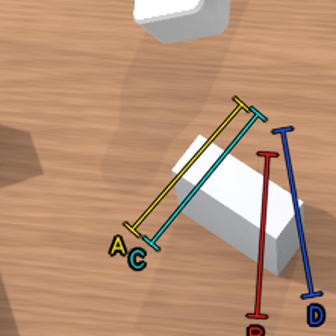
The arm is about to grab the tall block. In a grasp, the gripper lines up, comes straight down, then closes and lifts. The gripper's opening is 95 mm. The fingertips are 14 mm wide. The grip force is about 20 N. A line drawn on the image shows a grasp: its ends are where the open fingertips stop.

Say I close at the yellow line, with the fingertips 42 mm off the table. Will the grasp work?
Yes.
